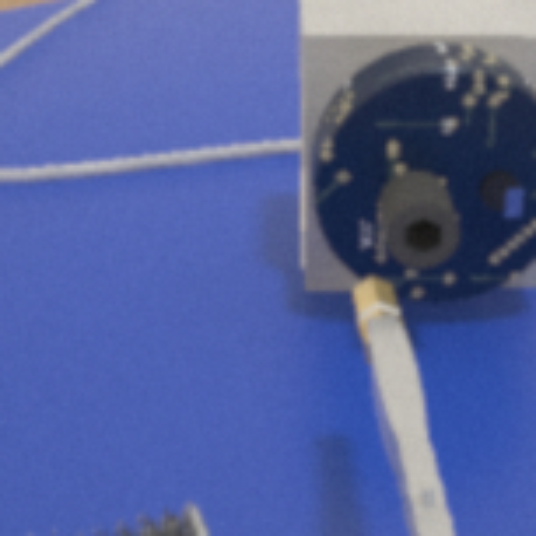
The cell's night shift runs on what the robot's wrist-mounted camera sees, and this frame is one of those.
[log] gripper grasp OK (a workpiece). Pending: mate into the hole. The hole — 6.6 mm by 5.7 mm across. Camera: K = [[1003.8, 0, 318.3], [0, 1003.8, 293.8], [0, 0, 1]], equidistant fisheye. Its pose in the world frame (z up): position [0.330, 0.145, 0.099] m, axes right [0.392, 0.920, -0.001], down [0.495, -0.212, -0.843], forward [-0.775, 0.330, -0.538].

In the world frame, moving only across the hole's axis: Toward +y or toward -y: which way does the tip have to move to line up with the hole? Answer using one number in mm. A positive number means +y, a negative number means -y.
+9.1
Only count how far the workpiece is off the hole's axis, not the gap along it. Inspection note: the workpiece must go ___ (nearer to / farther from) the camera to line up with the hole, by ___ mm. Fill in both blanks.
Farther from, 6.1 mm
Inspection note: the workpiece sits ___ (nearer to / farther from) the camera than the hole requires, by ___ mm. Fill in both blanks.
Nearer to, 6.1 mm
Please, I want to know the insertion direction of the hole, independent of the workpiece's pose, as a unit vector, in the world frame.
[-0.93, 0.36, 0.00]
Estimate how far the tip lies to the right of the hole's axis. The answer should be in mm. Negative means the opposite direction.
-8.6
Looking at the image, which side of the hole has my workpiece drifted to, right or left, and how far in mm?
Left, 8.6 mm
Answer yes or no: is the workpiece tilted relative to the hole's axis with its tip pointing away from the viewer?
Yes
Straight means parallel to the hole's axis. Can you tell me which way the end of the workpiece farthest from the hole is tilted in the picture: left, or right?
Right
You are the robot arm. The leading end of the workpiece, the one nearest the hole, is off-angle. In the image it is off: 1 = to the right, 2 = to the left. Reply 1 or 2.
2
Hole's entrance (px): (423, 236)
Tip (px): (372, 295)
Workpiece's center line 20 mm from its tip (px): (394, 383)
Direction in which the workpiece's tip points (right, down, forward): [-0.08, -0.50, 0.86]
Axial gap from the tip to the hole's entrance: 22.8 mm
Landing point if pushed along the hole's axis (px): (360, 212)
